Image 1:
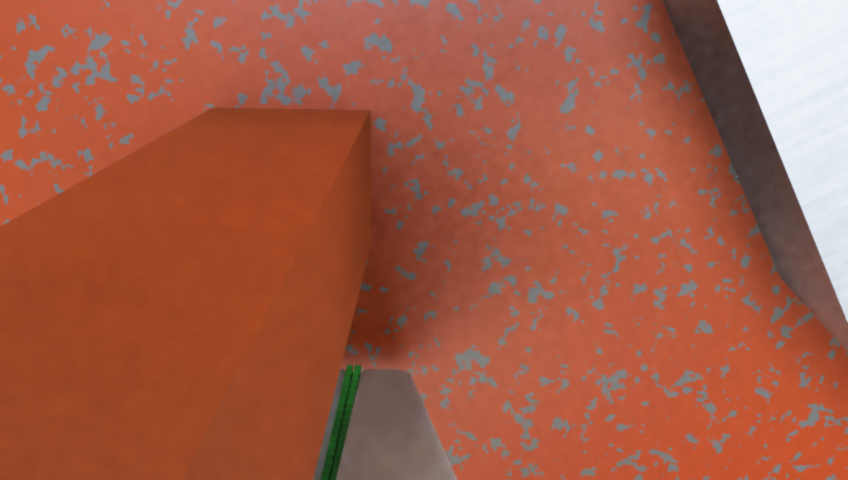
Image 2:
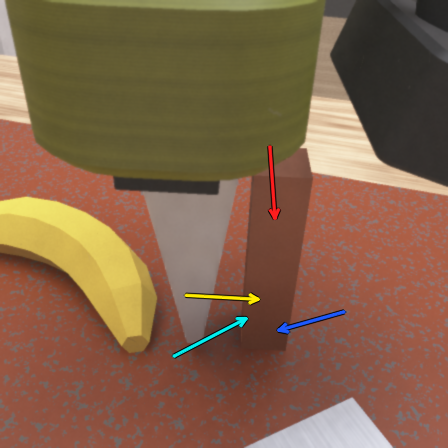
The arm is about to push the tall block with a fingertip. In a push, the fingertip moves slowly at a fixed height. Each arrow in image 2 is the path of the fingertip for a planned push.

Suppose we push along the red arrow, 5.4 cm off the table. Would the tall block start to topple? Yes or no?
Yes
